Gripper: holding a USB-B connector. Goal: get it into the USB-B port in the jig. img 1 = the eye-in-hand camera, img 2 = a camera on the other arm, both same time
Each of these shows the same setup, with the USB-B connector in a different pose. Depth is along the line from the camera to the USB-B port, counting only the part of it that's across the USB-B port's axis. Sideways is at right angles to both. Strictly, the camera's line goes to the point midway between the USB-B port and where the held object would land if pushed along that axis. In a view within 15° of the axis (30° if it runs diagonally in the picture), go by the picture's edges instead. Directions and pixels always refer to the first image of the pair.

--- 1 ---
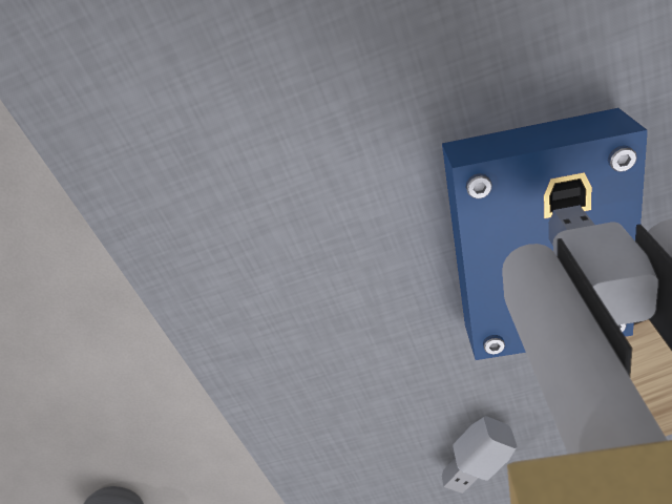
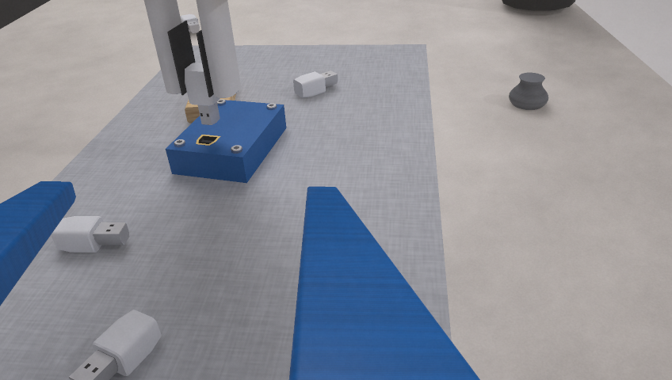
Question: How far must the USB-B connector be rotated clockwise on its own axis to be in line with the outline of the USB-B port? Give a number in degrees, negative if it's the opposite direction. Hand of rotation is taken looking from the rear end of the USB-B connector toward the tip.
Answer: 0
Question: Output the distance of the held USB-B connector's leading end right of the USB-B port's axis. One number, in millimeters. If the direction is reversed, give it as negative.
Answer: -4
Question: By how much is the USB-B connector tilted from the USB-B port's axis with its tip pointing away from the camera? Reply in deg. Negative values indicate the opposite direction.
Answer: 0
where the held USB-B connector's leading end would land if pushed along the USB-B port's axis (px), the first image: (550, 198)
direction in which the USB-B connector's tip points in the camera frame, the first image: [0.00, -0.53, 0.85]

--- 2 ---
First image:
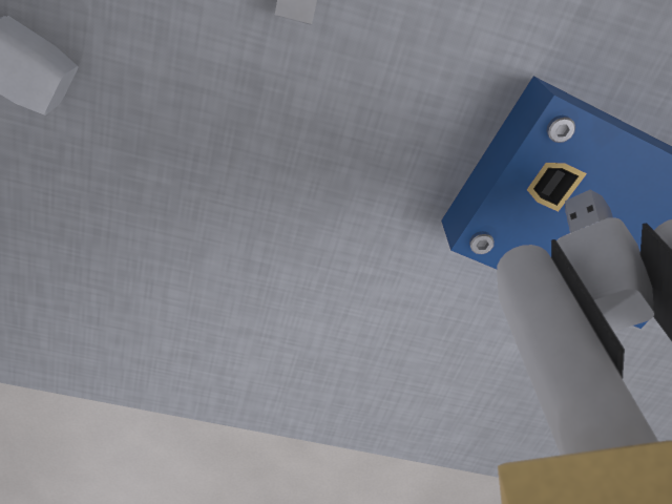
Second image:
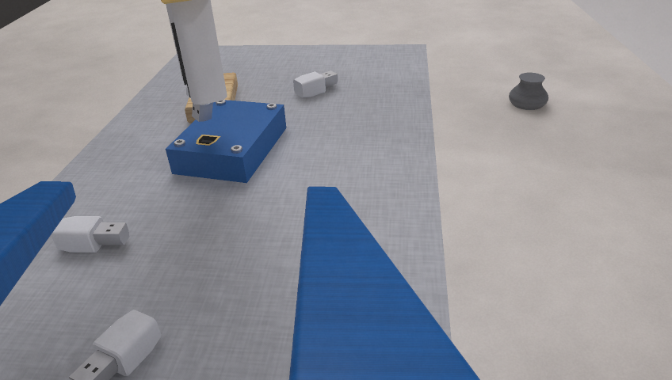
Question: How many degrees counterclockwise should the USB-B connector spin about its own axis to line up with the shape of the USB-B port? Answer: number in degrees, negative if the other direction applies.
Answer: 25
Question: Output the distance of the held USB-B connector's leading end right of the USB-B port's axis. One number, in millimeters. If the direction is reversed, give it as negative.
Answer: 2
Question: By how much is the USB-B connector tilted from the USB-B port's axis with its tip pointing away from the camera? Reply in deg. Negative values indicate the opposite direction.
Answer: -6
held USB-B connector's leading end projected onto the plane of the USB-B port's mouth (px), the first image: (565, 181)
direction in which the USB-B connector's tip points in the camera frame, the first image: [0.12, -0.72, 0.69]

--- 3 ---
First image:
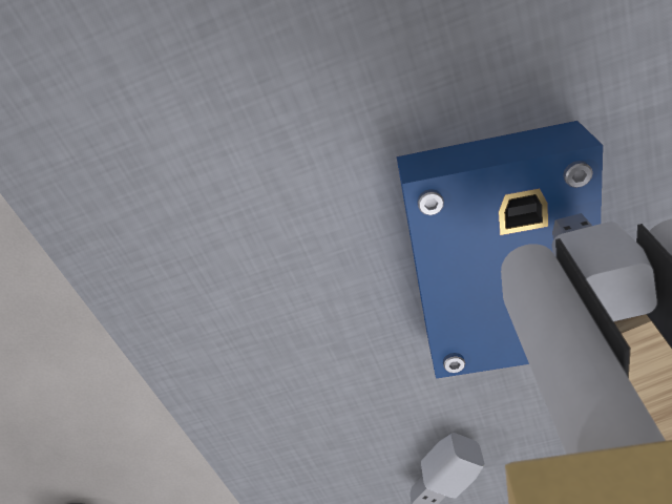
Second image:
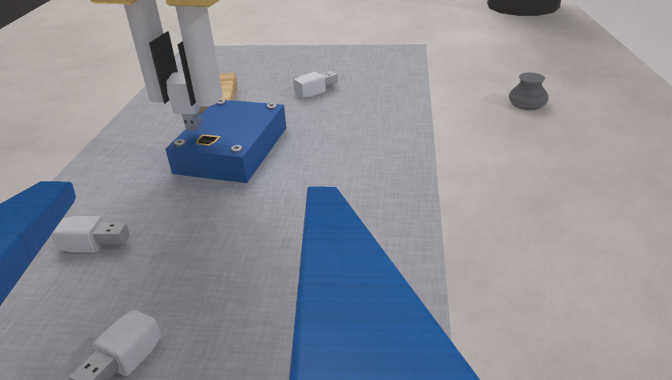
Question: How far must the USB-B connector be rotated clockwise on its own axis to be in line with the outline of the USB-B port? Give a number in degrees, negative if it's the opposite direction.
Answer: 6
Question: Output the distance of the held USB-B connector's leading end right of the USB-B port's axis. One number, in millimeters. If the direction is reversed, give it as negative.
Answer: 6
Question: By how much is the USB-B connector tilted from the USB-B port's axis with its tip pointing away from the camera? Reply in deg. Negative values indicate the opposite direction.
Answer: 8
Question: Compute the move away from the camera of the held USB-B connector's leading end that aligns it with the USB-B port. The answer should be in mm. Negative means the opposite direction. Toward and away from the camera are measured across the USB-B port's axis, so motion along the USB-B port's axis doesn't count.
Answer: -7
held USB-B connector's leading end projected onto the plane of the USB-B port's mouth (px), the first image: (563, 219)
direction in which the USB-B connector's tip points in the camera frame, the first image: [0.07, -0.42, 0.91]

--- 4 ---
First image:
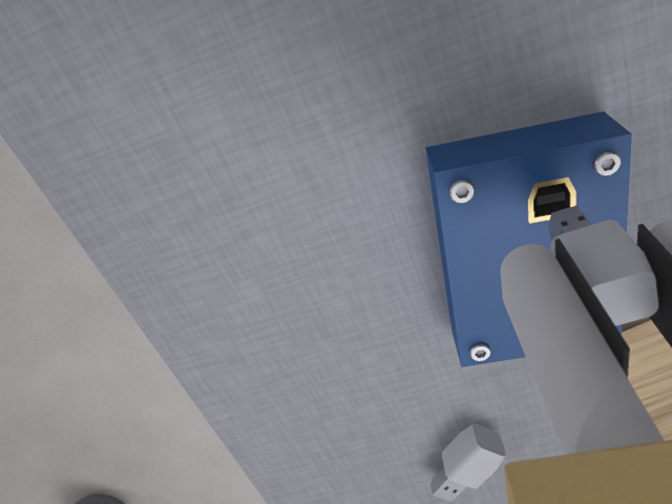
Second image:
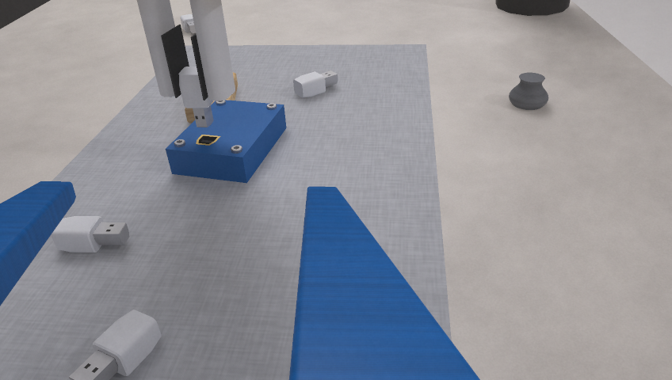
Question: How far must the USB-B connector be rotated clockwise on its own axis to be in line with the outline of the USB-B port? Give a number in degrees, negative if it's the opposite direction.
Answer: 9
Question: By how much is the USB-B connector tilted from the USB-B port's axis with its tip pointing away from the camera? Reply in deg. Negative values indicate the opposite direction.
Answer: 0
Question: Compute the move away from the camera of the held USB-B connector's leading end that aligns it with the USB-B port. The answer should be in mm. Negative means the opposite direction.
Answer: -1
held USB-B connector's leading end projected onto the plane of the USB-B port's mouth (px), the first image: (553, 204)
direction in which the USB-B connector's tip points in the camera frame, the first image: [0.00, -0.52, 0.85]

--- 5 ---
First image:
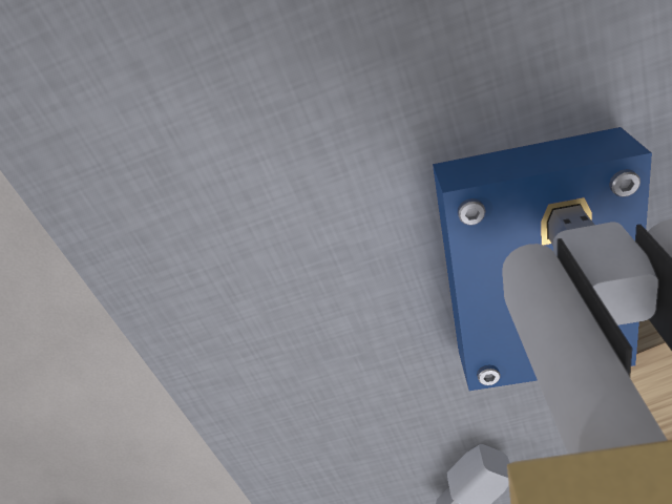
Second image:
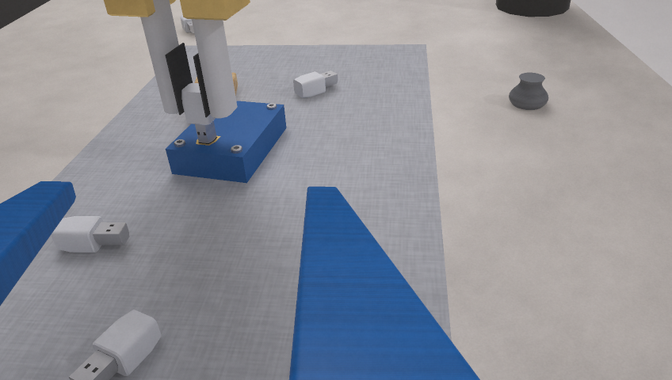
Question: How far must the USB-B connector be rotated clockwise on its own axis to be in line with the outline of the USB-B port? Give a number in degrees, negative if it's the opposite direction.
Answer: 0
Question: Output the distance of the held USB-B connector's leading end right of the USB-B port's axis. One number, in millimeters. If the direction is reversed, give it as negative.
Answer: 0
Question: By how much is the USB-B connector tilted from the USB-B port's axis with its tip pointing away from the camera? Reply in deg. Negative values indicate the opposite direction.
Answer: 0
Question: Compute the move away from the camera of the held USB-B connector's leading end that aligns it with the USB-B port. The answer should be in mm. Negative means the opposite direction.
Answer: 0
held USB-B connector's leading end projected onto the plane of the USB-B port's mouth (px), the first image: (566, 221)
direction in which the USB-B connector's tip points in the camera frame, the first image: [0.00, -0.53, 0.85]

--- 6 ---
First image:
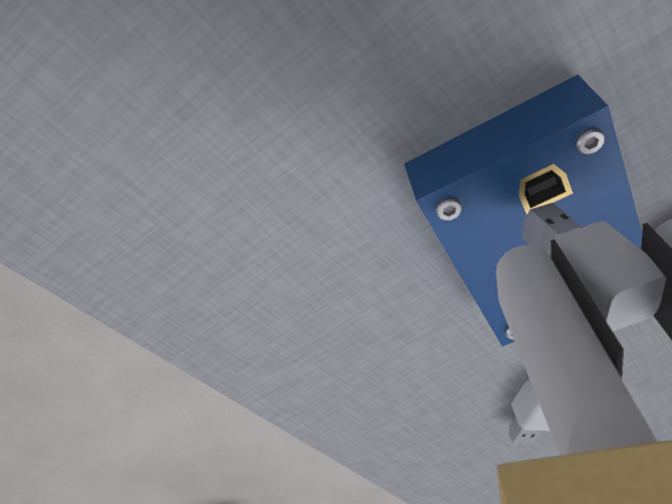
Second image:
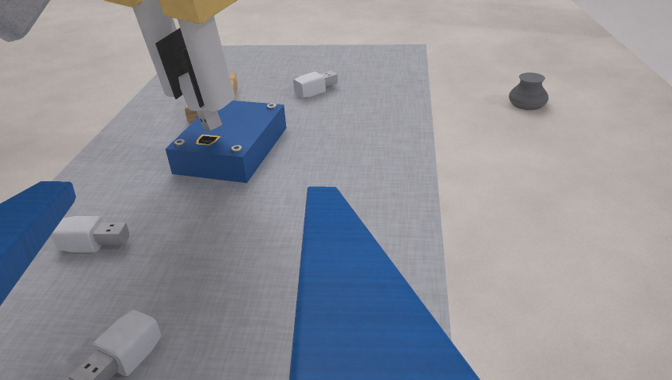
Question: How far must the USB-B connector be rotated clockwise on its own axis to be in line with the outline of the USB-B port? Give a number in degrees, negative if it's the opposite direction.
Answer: -24
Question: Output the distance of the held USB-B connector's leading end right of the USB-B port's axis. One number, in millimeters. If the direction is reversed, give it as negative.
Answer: -4
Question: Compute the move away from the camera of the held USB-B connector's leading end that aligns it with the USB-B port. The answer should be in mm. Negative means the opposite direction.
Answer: -1
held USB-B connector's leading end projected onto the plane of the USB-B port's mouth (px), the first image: (528, 200)
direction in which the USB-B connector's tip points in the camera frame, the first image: [-0.33, -0.57, 0.75]
